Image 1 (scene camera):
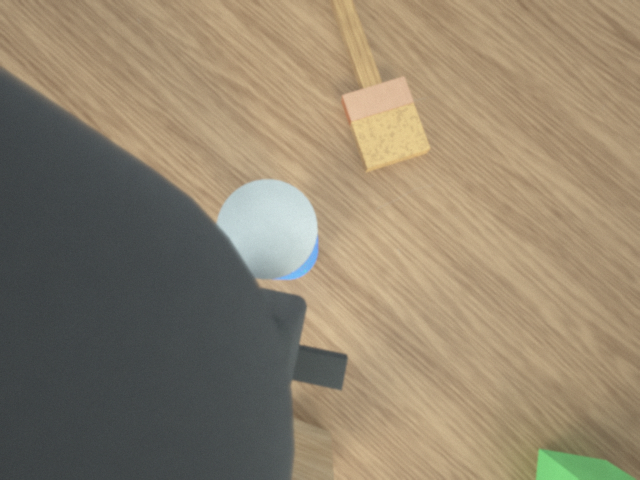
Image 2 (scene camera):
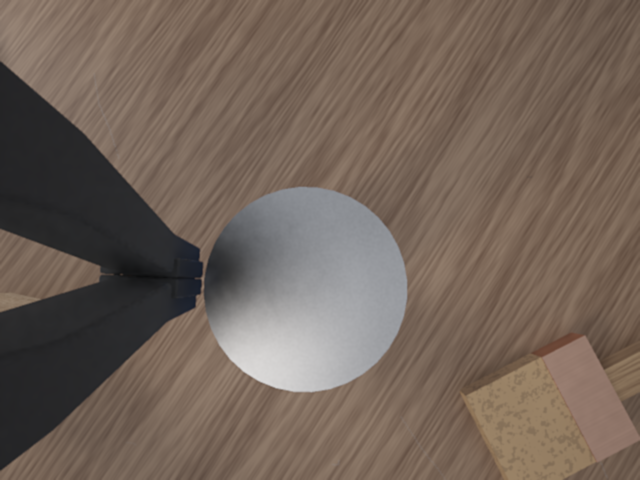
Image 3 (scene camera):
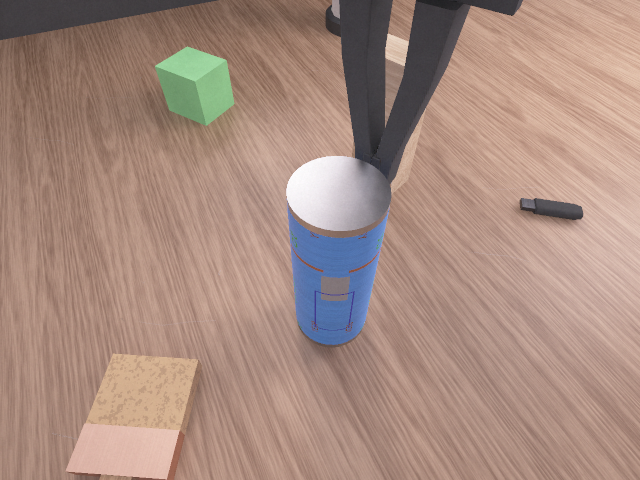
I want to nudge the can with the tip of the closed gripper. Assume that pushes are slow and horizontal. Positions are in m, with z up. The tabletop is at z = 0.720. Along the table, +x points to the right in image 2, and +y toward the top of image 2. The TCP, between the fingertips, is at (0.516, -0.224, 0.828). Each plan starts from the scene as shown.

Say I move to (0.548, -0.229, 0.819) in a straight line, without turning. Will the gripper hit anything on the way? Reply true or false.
true

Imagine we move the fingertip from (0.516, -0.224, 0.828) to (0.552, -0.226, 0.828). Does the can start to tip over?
Yes
